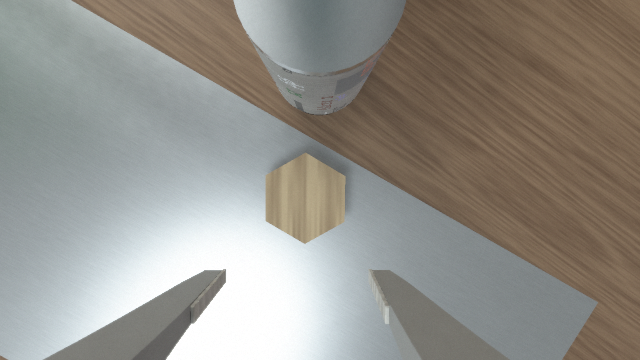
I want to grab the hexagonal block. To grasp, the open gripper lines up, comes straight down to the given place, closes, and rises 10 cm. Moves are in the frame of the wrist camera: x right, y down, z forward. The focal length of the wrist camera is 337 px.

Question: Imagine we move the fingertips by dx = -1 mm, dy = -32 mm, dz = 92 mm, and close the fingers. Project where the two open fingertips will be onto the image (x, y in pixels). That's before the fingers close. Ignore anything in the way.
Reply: [259, 195] and [348, 195]

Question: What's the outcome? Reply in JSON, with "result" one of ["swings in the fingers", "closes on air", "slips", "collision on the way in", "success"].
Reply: {"result": "success"}

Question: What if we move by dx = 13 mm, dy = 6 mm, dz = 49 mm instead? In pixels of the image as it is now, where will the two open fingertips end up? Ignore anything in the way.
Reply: [270, 262] and [378, 262]

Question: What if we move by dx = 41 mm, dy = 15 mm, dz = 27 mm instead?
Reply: [315, 288] and [436, 288]
